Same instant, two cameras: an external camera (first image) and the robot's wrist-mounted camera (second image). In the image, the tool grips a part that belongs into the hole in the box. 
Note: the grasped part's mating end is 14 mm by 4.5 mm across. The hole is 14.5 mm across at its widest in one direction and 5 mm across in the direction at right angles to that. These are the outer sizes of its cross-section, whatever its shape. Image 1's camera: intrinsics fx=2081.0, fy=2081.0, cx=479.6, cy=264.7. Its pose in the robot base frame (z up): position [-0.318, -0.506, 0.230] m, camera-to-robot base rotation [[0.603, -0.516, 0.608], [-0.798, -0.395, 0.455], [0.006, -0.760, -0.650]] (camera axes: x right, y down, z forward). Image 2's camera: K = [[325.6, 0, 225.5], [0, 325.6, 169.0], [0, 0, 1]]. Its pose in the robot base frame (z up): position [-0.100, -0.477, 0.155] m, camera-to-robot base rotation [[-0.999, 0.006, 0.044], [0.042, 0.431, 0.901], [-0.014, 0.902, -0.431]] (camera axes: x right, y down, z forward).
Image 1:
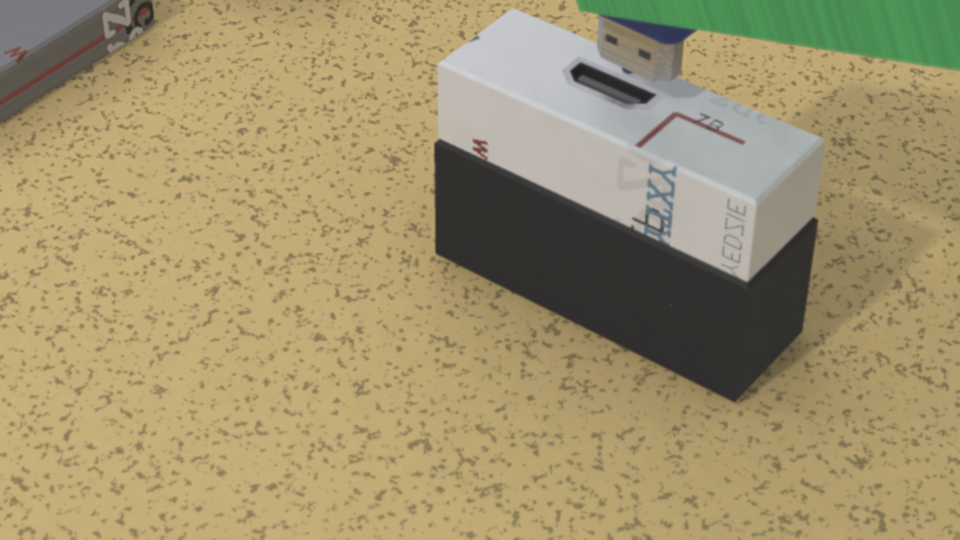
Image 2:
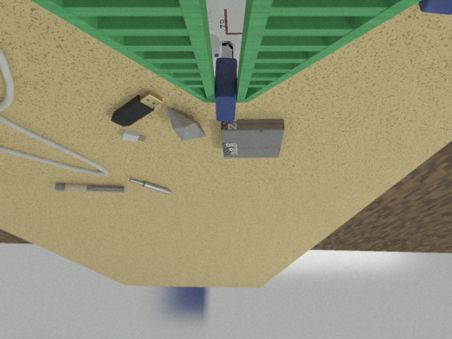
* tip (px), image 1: (635, 64)
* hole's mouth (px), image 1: (609, 85)
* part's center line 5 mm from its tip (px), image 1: (637, 36)
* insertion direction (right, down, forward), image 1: [-0.01, 0.76, 0.65]
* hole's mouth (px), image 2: (228, 54)
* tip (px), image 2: (227, 57)
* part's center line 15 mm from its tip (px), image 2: (226, 83)
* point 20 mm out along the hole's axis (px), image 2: (227, 89)
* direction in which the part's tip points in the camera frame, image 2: [0.03, -0.90, 0.43]
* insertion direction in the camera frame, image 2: [0.01, -0.90, 0.43]
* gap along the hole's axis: 5.8 mm
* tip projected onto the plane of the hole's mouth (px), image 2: (227, 47)
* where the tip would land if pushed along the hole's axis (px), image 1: (633, 95)
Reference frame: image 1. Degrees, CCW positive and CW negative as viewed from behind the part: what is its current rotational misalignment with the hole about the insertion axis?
-2°
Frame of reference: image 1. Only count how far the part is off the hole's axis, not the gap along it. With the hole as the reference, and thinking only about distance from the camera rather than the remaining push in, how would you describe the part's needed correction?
Further from the camera
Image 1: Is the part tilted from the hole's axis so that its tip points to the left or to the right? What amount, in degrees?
0°
